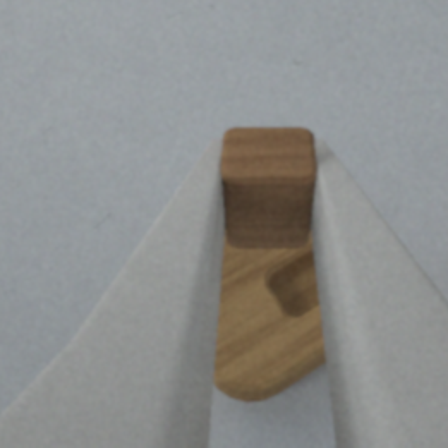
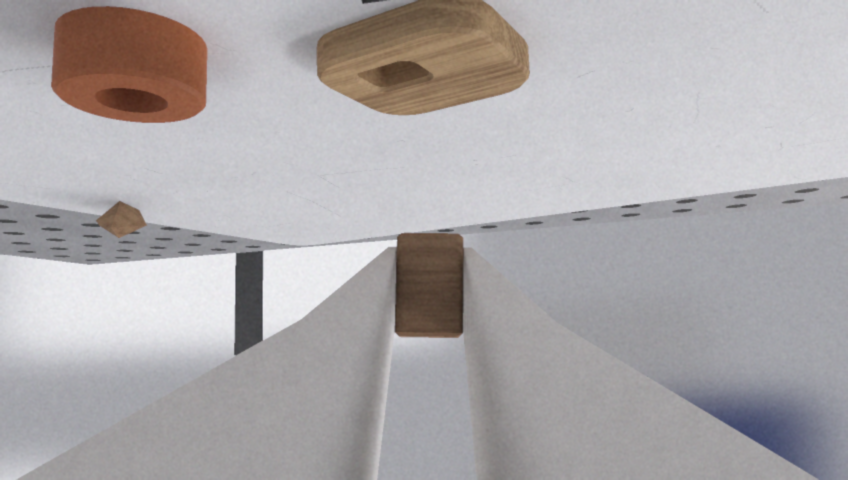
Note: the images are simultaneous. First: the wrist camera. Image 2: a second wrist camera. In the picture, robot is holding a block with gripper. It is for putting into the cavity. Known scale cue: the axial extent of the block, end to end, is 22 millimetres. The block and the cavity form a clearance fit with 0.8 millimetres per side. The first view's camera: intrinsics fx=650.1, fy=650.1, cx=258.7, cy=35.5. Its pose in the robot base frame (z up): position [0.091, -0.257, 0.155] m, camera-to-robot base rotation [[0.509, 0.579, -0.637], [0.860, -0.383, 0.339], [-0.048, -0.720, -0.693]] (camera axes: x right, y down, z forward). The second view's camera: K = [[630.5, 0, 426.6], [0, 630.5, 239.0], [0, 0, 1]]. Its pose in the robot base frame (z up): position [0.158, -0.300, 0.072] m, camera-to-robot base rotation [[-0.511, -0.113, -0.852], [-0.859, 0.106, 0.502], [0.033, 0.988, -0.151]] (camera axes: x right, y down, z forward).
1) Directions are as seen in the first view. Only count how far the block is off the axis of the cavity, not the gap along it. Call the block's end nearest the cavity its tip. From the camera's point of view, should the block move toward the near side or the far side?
Toward the far side.
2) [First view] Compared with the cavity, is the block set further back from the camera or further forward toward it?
Further forward
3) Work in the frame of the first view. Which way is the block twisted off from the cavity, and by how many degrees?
Clockwise, 31°
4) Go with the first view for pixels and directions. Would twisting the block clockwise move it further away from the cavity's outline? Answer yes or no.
Yes
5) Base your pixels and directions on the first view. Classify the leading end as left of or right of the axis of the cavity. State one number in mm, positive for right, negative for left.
-7.6
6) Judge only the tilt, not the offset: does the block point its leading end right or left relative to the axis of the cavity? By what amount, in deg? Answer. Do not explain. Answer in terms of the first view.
Left, 3°
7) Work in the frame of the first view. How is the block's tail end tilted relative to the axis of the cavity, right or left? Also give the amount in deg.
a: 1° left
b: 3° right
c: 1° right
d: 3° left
b
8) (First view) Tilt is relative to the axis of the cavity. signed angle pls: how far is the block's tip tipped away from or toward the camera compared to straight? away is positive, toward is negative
+2°
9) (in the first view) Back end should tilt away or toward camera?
away
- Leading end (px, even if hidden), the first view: (267, 222)
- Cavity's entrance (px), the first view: (306, 279)
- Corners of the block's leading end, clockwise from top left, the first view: (231, 200), (302, 200), (305, 246), (230, 246)
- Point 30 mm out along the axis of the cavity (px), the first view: (307, 211)
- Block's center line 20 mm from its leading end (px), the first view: (268, 160)
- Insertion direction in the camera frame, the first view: [0.05, 0.72, 0.69]
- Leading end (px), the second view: (430, 236)
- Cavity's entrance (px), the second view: (393, 77)
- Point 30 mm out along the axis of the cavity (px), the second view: (396, 195)
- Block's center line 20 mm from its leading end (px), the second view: (428, 326)
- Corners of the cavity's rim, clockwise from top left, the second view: (352, 76), (407, 60), (433, 77), (380, 92)
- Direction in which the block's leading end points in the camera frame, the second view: [0.01, -0.98, 0.18]
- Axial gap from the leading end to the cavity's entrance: 42.0 mm
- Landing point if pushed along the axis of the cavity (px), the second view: (424, 60)
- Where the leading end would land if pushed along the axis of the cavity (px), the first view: (274, 320)
